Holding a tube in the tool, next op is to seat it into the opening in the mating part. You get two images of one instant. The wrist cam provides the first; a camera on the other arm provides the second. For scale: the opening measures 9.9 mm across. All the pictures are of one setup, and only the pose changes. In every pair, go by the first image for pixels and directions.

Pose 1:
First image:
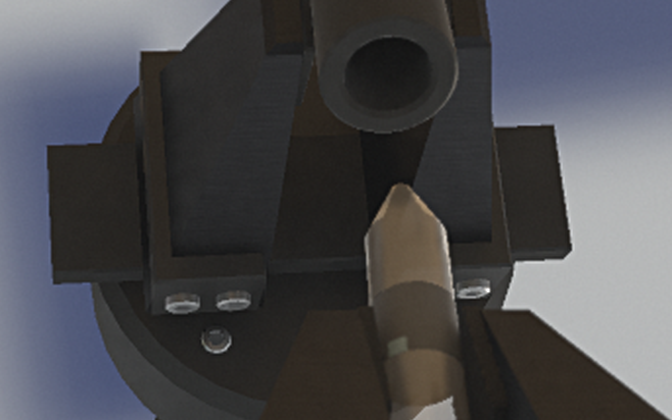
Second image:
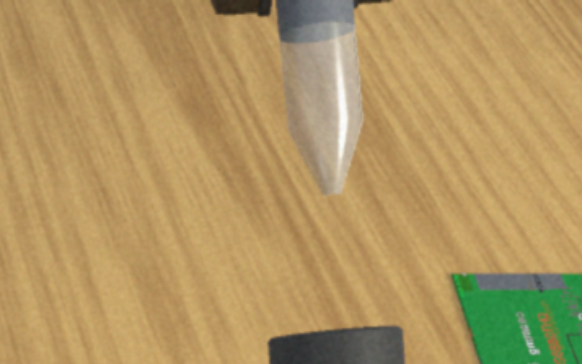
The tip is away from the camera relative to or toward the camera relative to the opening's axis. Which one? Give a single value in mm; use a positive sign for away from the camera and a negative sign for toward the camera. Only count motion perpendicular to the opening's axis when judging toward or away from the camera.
+4
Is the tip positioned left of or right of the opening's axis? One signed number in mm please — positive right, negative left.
-1

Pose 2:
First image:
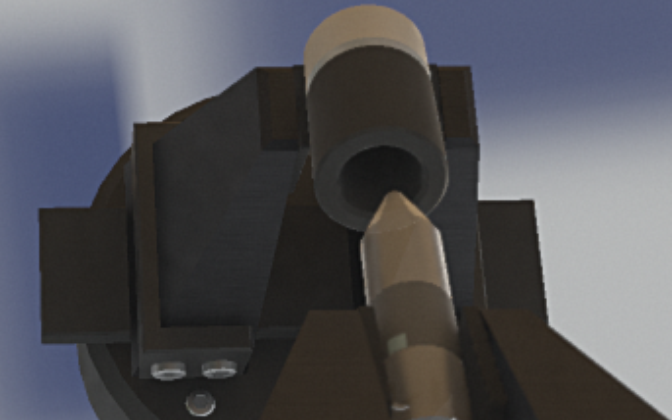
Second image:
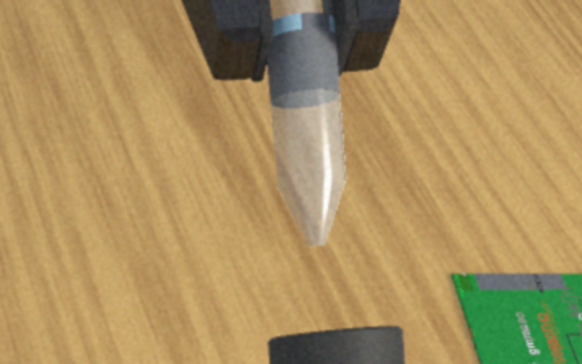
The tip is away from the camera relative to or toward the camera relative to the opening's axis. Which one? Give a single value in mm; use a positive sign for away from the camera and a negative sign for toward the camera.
-6
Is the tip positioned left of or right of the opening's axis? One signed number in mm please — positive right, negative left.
+1

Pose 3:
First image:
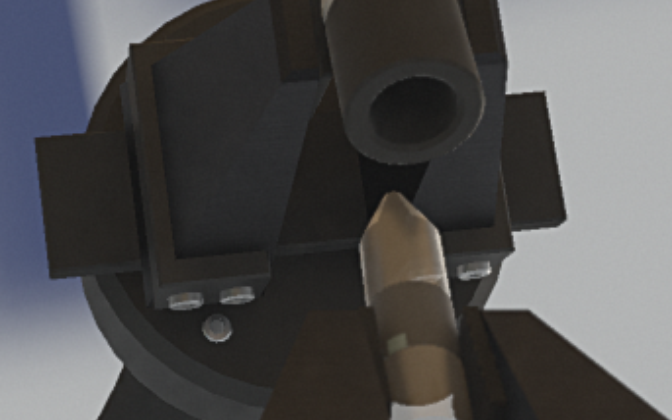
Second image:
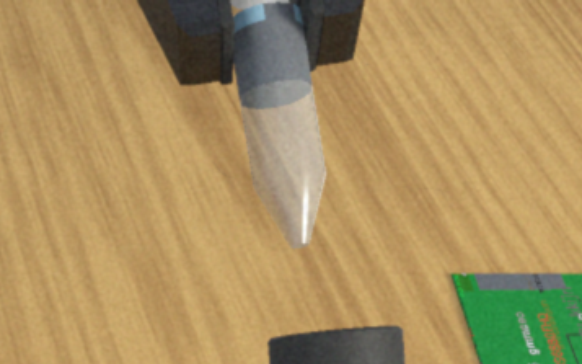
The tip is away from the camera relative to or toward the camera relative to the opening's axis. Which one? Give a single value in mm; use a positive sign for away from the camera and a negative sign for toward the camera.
+2
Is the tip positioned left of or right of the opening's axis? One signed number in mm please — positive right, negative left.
-4

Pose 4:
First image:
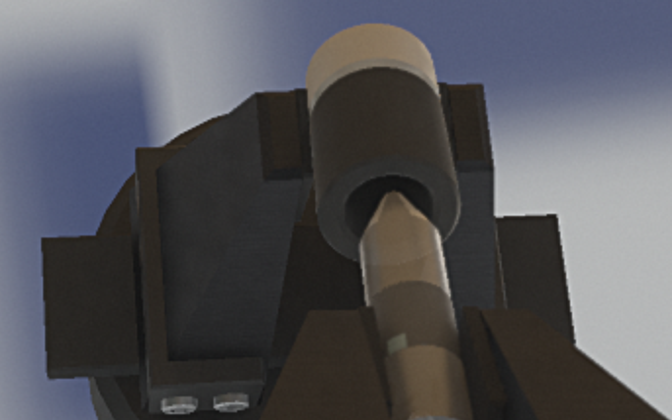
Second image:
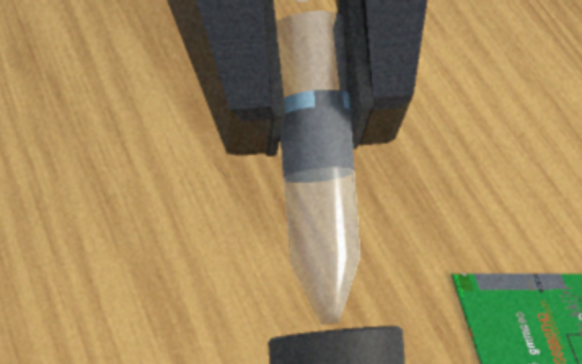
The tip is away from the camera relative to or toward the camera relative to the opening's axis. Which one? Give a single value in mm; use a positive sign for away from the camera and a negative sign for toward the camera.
-3
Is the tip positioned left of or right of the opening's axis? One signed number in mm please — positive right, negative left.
+1

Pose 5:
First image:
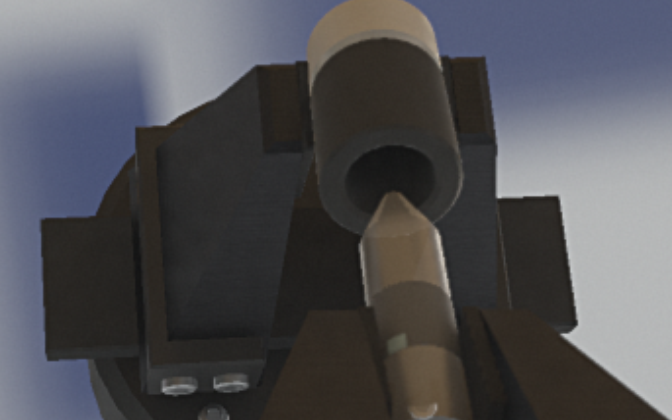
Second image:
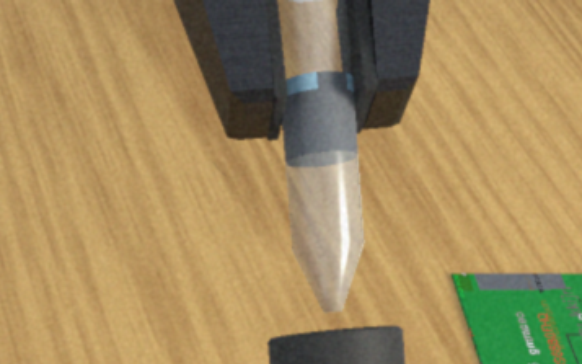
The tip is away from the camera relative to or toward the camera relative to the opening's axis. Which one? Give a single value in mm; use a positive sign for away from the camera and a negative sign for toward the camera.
0
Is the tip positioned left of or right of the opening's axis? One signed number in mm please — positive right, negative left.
0
